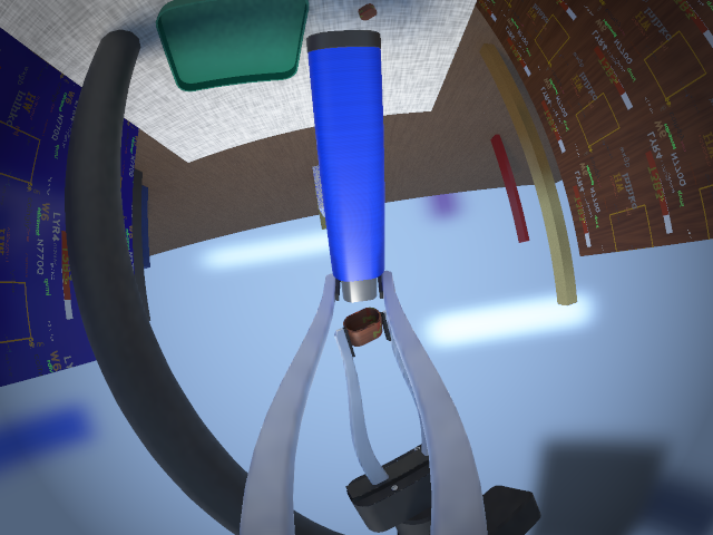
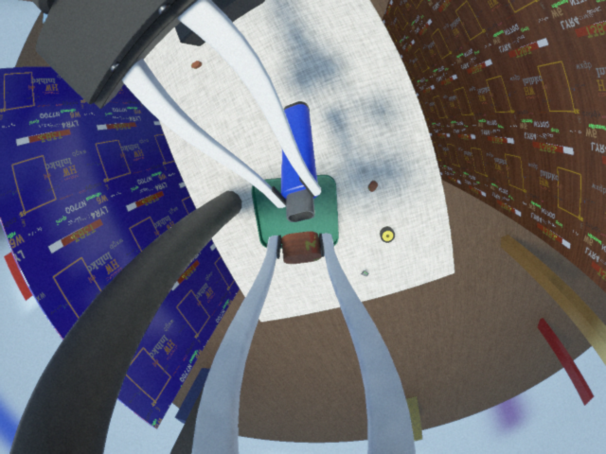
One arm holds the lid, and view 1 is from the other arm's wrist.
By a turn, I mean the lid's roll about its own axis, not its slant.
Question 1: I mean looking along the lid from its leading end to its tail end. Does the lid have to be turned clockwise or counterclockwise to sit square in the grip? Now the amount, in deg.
0.0 degrees
